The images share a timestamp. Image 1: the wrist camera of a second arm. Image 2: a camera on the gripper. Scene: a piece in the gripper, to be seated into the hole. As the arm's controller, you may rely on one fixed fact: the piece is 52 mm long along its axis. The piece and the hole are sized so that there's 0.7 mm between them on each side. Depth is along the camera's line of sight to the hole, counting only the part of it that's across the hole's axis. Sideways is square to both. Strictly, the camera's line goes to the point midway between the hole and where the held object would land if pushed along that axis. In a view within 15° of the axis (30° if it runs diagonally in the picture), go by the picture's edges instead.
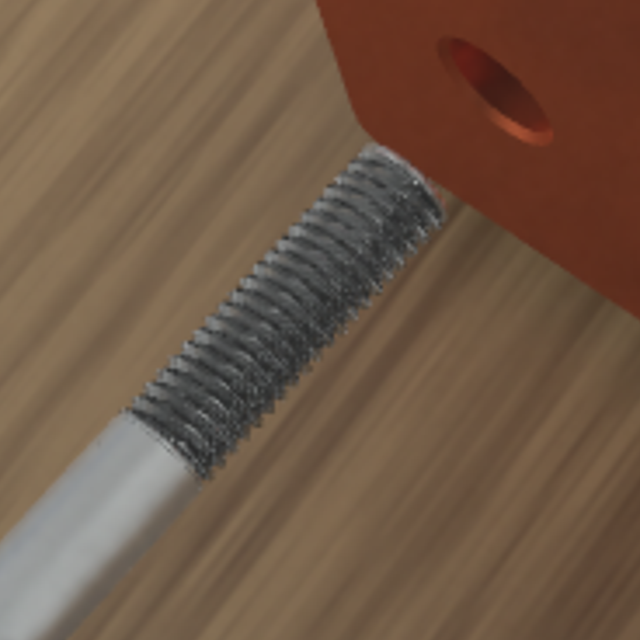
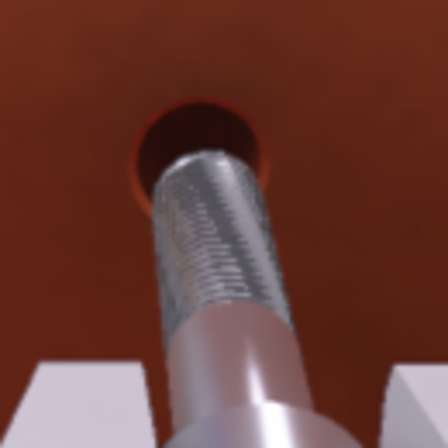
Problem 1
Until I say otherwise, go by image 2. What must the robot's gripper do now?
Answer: It's lined up and straight, so slide it straight in.
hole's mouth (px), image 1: [494, 91]
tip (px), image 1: [408, 181]
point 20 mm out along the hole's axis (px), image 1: [312, 288]
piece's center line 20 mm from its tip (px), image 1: [222, 384]
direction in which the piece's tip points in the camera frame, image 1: [0.59, -0.74, 0.31]
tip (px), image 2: [207, 203]
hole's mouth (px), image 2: [198, 166]
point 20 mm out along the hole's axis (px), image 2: [213, 266]
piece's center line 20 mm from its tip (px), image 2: [225, 316]
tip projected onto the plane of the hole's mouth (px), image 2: [200, 159]
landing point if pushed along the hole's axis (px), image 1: [494, 88]
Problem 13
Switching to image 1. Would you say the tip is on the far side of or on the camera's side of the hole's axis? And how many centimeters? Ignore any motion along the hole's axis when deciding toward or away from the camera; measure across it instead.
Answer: 0.05 cm to the camera's side
